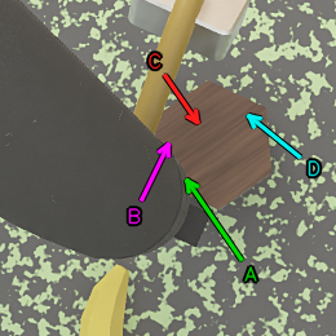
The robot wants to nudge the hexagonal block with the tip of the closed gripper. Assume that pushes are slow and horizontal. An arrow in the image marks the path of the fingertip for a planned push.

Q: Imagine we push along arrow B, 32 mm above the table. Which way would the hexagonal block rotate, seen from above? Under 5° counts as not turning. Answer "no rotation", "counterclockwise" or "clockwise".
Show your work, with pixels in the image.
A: The push goes from [141, 199] to [168, 144].
In the image, it goes mostly up.
The center of mass is at [213, 146].
The push's line passes left of the center of mass.
Pushing up, left of the center of mass, turns it clockwise.
Answer: clockwise
